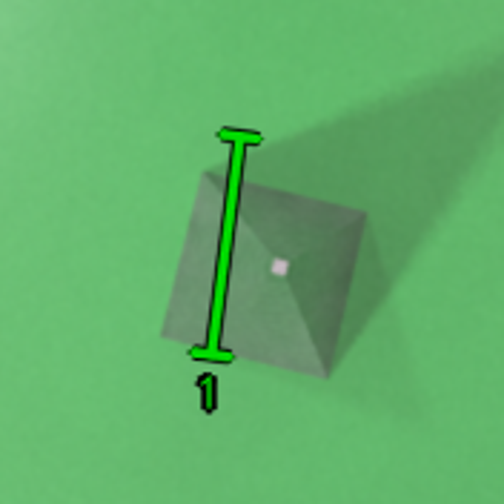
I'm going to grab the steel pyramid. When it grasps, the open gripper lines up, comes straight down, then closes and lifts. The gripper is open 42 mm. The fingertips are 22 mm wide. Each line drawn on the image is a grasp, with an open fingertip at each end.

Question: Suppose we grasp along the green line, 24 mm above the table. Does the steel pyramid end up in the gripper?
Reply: Yes
